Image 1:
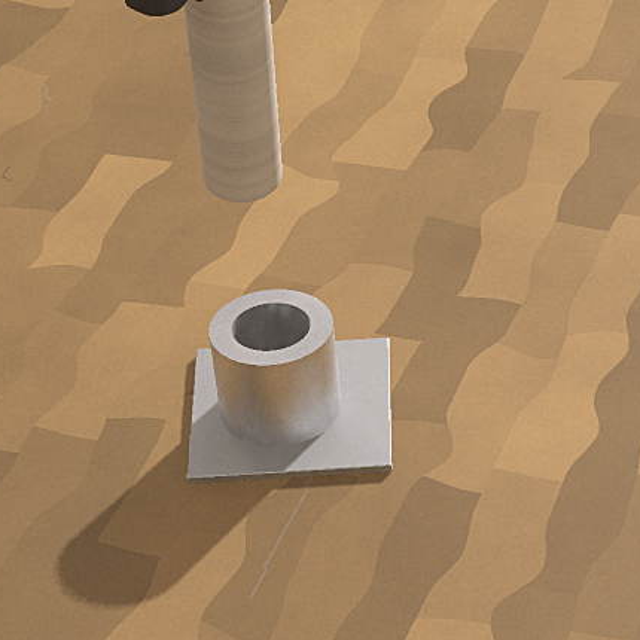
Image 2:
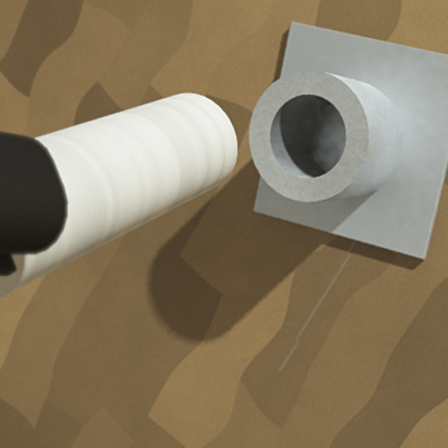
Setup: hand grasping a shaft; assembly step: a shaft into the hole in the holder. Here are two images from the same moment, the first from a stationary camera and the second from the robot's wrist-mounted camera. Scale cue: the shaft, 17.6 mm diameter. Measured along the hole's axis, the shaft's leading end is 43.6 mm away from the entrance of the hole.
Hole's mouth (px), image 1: x=271, y=326
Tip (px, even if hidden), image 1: x=243, y=179
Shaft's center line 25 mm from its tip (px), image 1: x=236, y=100
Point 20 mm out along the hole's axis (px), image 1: x=262, y=257
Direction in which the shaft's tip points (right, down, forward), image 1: [-0.03, 0.61, 0.79]
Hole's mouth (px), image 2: x=307, y=136
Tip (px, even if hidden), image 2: x=199, y=140
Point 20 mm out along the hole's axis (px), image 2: x=268, y=133
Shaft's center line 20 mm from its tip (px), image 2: x=137, y=165
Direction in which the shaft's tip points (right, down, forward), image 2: [0.32, -0.33, 0.89]
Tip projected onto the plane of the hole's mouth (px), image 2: x=297, y=145
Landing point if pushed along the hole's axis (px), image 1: x=262, y=333
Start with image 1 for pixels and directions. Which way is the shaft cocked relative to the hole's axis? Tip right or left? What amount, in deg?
1 degree left
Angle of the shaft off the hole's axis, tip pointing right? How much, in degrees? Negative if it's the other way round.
-1
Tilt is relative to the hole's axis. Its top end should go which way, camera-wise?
Away from the camera.
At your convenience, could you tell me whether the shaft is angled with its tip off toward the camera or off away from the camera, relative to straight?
Away
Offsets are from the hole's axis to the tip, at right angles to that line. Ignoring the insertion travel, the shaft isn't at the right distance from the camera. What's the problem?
It's too close to the camera.
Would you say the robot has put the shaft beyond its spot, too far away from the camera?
No
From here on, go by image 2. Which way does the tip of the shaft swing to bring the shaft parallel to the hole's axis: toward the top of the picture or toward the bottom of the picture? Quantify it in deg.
13 degrees down
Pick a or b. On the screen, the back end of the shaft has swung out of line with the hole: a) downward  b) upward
a
